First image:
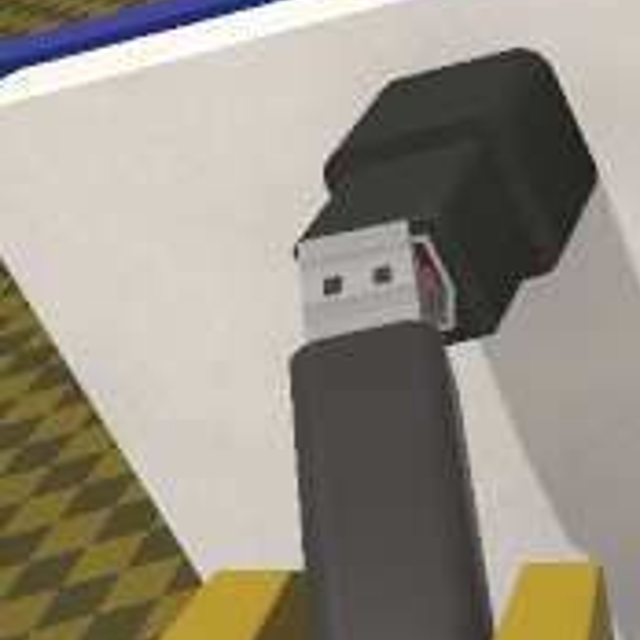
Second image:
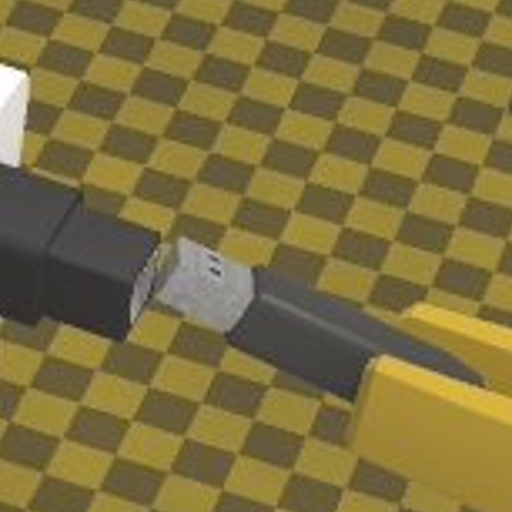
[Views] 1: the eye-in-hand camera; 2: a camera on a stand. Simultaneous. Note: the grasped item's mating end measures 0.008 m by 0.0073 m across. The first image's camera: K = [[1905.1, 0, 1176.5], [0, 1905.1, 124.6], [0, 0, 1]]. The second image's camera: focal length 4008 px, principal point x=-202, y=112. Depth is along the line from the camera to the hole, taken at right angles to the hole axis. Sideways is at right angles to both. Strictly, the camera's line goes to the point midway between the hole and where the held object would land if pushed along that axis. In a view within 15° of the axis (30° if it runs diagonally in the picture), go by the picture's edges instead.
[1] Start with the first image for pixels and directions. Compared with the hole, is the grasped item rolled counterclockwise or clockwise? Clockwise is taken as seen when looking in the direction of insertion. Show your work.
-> Across its tip, its midline runs from x=308, y=272 to x=416, y=250
Matched to the hole, that would run from x=313, y=281 to x=411, y=241
So it's rolled about 15° clockwise
Answer: clockwise

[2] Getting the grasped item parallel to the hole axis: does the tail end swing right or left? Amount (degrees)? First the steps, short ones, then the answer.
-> Tip at x=362, y=261
30 mm back along its center line: x=397, y=566
If it were straight, that would be at x=204, y=497
The difference has a component of 203.2 px right
At about 15.7 px/mm, that's 203.2 / 15.7 = 12.9 mm
Its tail end leans asin(12.9 / 30) = 25° that way, so its tip points left
Answer: 25 deg left

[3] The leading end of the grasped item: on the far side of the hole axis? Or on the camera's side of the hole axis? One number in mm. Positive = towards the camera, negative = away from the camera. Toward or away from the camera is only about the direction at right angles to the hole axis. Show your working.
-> The first image: tip at x=362, y=261, hole at x=394, y=292
The second image: tip at x=166, y=268, hole at x=142, y=288
Let g be the gap along the axis, d the offset away from the first image's camera, and s the offset to the right in the first image
s ≈ -3.4 mm
In the first image it looks -1.0 mm out along the axis: 0.59 g + 0.8 d + 0.01 s = -1.0
In the second image it looks 2.3 mm out along the axis: 0.98 g - 0.03 d + 0.19 s = 2.3
Solving: g = 2.9 mm, d = -3.3 mm
Answer: 3.3
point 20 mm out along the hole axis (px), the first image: x=303, y=438
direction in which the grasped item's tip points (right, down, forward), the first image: [-0.37, -0.65, 0.67]
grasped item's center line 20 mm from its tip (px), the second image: x=290, y=326
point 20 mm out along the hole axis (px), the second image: x=275, y=334
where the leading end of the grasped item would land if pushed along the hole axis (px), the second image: x=147, y=262
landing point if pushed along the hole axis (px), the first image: x=374, y=243
